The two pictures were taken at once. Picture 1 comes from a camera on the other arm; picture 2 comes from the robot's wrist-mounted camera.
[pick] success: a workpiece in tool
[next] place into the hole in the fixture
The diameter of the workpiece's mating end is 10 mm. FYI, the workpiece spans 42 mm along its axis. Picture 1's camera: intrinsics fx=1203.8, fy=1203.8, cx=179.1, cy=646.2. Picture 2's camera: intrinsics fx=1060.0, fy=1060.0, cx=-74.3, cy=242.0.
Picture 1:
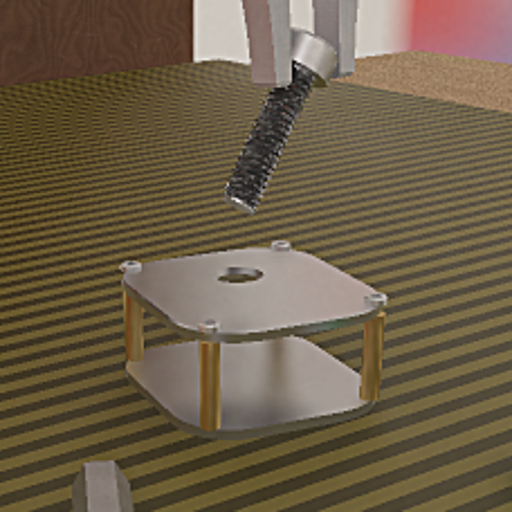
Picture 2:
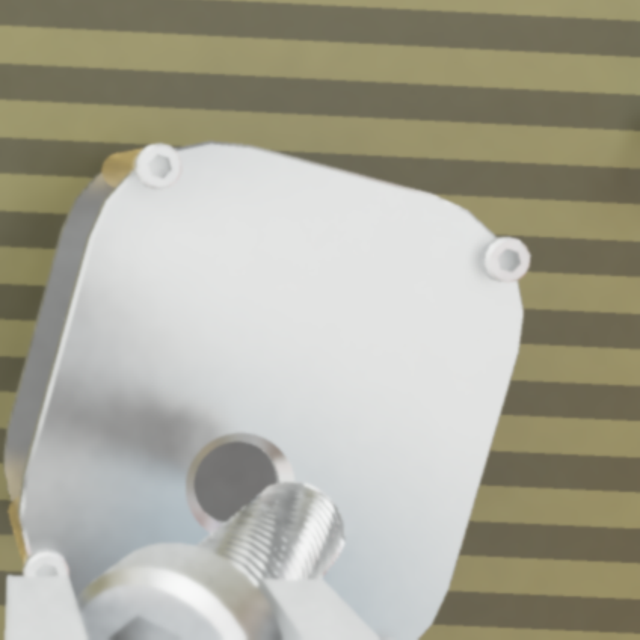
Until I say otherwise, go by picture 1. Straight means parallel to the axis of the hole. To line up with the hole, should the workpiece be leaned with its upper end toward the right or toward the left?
Its upper end should be leaned toward the left.
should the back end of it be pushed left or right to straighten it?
left
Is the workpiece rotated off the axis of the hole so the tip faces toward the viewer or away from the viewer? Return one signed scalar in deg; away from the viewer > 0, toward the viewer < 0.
-23.4
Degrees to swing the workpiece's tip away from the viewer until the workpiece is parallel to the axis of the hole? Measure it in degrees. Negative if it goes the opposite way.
23.4
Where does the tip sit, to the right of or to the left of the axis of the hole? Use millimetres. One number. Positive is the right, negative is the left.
-0.1
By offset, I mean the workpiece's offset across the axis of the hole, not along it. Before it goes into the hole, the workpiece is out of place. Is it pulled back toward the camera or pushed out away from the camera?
Pulled back
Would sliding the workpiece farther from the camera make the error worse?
No
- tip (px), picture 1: (237, 205)
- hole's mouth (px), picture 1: (237, 274)
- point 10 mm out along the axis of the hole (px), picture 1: (237, 235)
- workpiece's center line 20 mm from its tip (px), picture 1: (272, 128)
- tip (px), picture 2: (298, 525)
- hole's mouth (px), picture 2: (240, 487)
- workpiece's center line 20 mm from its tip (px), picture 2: (241, 584)
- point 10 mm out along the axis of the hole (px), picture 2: (266, 511)
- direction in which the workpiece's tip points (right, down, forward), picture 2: [0.55, -0.04, 0.83]
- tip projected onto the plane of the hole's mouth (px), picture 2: (247, 480)
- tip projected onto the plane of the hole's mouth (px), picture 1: (237, 276)
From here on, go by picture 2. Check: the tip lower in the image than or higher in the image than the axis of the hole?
higher
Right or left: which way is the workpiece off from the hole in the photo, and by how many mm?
Right, 0.8 mm
